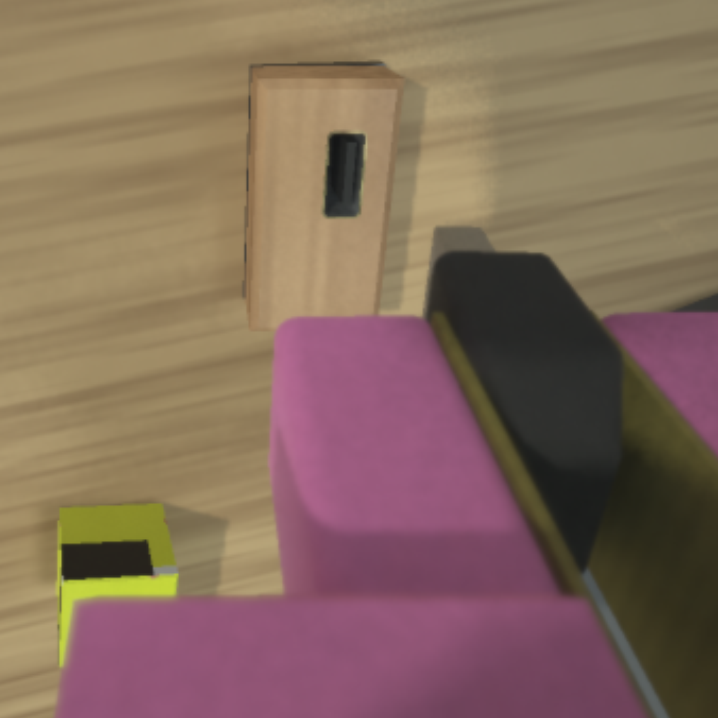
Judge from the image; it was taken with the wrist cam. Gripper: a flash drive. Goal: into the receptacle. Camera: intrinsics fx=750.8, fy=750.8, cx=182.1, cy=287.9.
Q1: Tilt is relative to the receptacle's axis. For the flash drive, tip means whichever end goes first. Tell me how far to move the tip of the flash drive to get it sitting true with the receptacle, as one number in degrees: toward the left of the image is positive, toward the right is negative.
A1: 5°

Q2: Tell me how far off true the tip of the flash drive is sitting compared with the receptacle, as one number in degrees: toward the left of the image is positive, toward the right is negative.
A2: -5°

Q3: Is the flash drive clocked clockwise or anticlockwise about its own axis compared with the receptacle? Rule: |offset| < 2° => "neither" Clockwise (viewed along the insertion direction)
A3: neither

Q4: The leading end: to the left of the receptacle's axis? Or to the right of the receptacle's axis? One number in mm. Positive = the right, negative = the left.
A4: 3

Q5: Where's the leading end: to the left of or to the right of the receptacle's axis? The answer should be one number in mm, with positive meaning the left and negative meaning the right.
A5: -3

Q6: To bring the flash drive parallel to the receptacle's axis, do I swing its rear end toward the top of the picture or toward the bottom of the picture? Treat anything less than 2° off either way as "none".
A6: up

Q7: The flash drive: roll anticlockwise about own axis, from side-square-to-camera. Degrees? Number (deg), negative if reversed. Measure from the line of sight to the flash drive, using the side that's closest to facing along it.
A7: -28
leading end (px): (449, 280)
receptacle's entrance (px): (344, 175)
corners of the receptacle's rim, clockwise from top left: (329, 133), (365, 133), (358, 216), (323, 216)
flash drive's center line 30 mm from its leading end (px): (541, 485)
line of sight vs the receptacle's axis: 19°

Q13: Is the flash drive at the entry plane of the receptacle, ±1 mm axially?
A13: no
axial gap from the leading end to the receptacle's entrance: 40 mm
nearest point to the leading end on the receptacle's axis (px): (415, 281)
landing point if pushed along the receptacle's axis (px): (367, 175)
